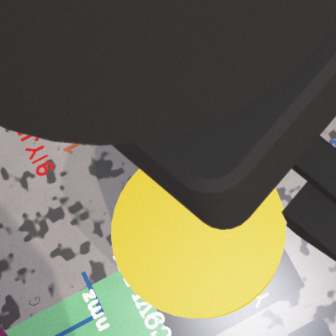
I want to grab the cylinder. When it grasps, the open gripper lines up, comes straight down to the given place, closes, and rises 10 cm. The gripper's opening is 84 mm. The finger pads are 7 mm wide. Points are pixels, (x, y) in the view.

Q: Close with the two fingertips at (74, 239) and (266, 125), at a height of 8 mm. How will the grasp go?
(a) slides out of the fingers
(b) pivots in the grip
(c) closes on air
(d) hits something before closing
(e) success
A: a
